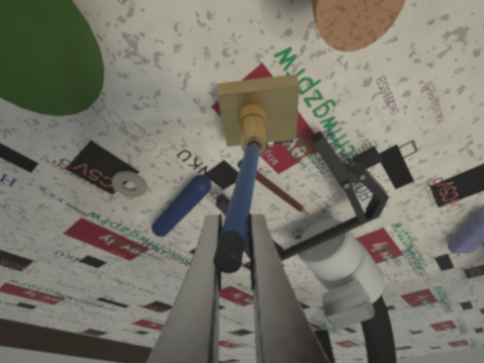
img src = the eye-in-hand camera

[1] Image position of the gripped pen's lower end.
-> (254, 143)

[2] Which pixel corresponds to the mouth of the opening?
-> (254, 146)

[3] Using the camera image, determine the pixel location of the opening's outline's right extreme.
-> (261, 145)

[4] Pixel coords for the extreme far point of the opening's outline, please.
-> (254, 152)

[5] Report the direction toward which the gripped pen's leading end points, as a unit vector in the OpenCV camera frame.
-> [0.11, -0.57, 0.81]

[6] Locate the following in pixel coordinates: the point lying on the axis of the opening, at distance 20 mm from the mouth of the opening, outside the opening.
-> (255, 165)

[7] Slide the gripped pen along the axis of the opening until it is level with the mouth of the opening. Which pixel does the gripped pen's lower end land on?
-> (254, 142)

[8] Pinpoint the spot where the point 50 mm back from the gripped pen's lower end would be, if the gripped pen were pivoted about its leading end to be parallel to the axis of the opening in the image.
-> (258, 195)

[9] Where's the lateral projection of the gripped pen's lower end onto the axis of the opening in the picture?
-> (254, 146)

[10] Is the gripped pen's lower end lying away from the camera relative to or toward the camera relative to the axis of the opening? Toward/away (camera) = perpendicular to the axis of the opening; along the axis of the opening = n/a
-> toward

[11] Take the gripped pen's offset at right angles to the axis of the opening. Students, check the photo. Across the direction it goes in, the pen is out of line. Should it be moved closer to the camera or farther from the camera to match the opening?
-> Farther

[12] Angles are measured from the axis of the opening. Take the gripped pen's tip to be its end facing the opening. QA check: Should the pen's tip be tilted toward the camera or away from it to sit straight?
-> The tip should be tilted 21° toward the camera.

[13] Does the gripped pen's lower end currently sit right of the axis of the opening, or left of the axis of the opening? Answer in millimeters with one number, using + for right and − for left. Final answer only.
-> 0

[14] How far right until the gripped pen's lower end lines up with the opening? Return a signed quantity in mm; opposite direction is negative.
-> 0

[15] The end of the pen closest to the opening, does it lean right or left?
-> It leans right.

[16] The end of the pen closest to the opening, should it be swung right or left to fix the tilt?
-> It should be swung left.
